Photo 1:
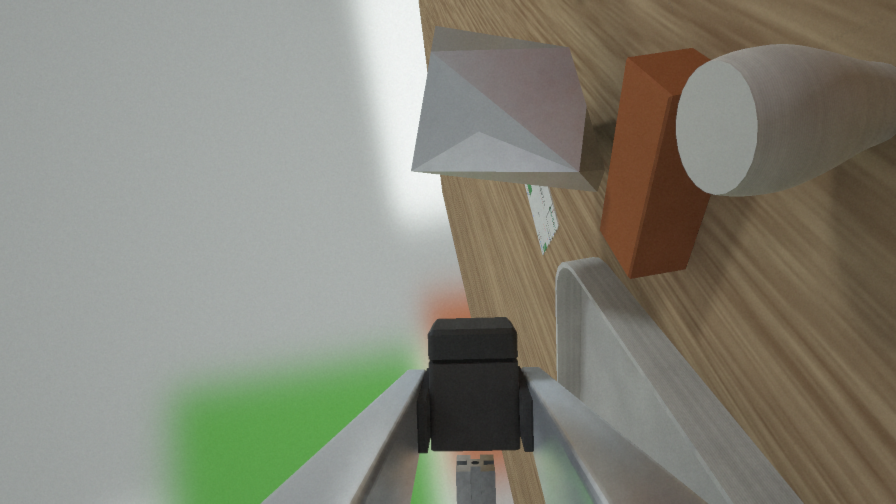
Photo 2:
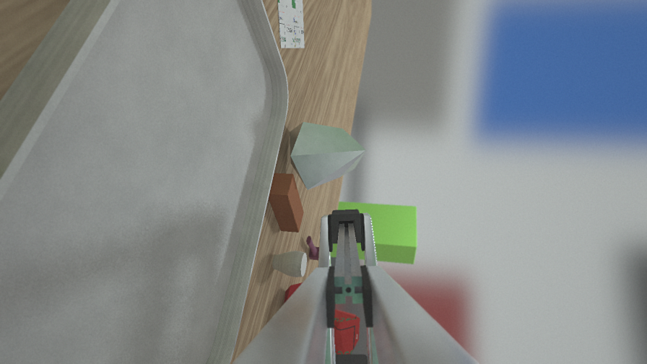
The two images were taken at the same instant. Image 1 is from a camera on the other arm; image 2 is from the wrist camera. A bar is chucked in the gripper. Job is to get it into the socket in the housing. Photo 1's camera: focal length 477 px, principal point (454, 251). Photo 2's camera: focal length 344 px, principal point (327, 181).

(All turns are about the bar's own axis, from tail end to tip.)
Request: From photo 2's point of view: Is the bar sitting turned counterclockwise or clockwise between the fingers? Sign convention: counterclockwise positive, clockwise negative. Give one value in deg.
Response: 0
